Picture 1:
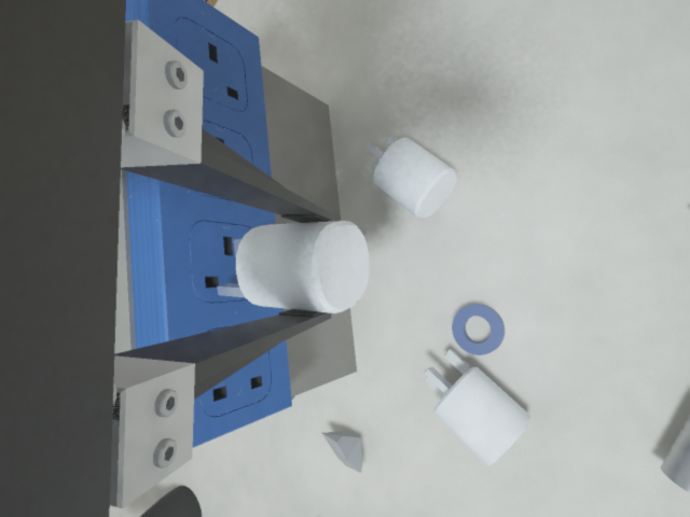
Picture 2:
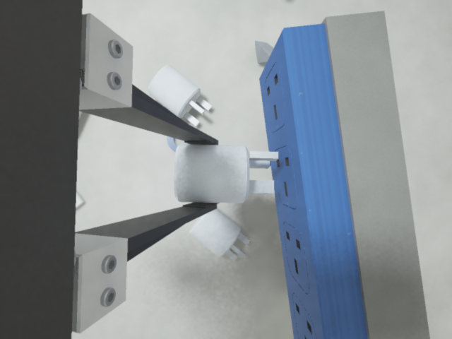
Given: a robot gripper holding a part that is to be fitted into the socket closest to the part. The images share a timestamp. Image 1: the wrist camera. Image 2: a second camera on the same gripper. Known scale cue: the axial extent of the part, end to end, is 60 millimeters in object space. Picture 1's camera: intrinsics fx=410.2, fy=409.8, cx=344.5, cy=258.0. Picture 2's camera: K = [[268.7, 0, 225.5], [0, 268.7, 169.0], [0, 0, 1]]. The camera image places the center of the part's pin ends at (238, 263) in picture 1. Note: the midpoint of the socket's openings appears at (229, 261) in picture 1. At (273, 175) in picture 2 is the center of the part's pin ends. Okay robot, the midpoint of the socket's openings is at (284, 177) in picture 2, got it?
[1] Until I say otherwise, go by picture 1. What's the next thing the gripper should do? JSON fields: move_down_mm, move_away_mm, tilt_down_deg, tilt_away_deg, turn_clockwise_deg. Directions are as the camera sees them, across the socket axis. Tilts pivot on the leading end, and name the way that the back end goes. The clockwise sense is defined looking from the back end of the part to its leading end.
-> {"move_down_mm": -1.9, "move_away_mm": 0.6, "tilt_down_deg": -9, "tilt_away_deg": 2, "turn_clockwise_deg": 11}
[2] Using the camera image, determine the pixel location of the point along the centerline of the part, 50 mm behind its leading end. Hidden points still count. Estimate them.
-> (325, 265)
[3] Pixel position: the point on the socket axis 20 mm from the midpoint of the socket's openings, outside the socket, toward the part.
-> (259, 255)
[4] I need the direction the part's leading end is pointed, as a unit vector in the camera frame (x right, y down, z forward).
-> [-0.83, -0.01, 0.56]
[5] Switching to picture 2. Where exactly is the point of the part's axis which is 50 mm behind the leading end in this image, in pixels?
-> (193, 173)
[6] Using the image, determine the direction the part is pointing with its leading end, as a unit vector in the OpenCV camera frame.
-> [1.00, 0.02, 0.06]
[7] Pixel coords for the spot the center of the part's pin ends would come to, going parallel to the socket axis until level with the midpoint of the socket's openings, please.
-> (284, 174)
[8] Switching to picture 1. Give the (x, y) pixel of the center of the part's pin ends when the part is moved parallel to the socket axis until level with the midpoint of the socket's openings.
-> (229, 265)
